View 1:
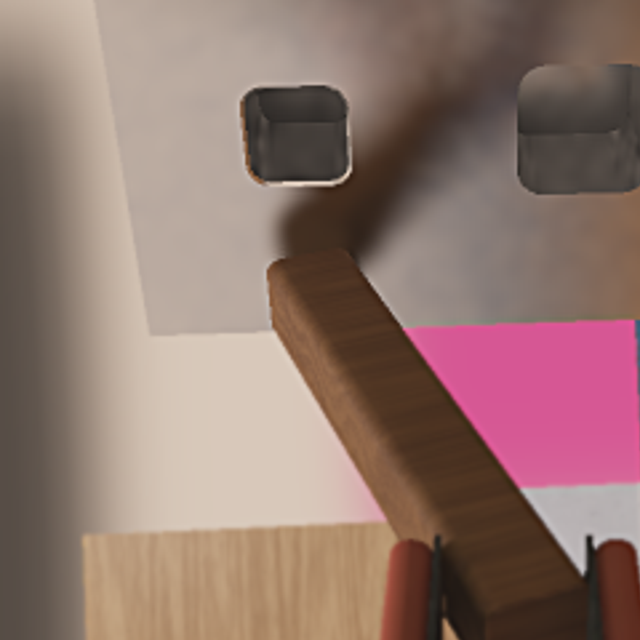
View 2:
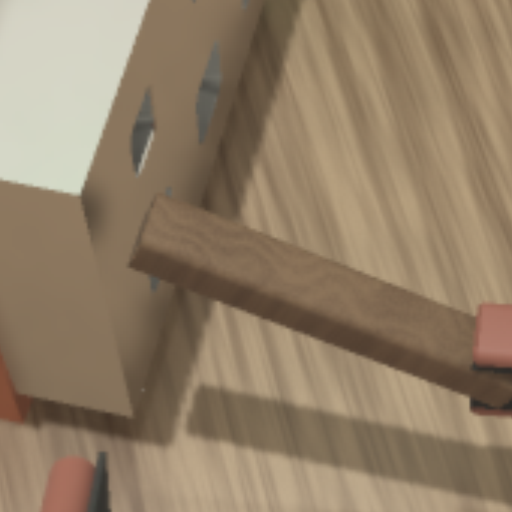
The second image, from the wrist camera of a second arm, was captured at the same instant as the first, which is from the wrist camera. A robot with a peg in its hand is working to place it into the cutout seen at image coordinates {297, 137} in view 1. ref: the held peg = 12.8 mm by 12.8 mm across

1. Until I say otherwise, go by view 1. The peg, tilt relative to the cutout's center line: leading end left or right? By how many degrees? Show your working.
Leading end at [310, 290]
50 mm back along its center line: [432, 477]
If it were straight, that would be at [296, 494]
The difference has a component of 135.2 px right
At about 8.21 px/mm, that's 135.2 / 8.21 = 16.5 mm
Its rear end leans asin(16.5 / 50) = 19° that way, so its leading end points left
=> left, 19 degrees
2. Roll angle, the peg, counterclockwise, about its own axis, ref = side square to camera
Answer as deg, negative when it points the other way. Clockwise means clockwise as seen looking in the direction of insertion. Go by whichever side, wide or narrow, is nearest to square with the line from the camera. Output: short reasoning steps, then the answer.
Across its leading end, its midline runs from [268, 299] to [351, 282]
Square to the camera, that would run from [274, 313] to [346, 267]
So it's rolled about 25° clockwise
=> -25
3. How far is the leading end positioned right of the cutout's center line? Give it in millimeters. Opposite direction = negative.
3.8
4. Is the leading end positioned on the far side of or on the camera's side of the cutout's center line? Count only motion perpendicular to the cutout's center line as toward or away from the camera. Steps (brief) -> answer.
View 1: leading end at [310, 290], cutout at [297, 137]
View 2: leading end at [142, 229], cutout at [143, 131]
Let g be the gap along the axis, d the offset away from view 1's camera, and s the offset to the right in view 1
s ≈ 3.8 mm
In view 1 it looks 22.0 mm out along the axis: 0.4 g + 0.92 d - 0.02 s = 22.0
In view 2 it looks 3.0 mm out along the axis: 0.97 g - 0.16 d + 0.17 s = 3.0
Solving: g = 6.0 mm, d = 21.4 mm
=> far side
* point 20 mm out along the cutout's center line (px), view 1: [290, 198]
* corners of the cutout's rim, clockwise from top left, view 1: [241, 90], [344, 88], [350, 181], [251, 184]
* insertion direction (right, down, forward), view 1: [-0.10, -0.58, 0.81]
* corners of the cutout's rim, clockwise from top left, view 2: [149, 81], [156, 124], [137, 180], [129, 139]
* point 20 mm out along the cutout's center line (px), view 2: [240, 150]
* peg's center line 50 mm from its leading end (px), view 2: [375, 320]
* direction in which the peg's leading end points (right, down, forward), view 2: [-0.91, -0.35, -0.23]
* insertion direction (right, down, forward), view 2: [-0.98, -0.20, 0.07]
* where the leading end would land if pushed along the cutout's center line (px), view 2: [112, 223]
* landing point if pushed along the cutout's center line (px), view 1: [311, 271]
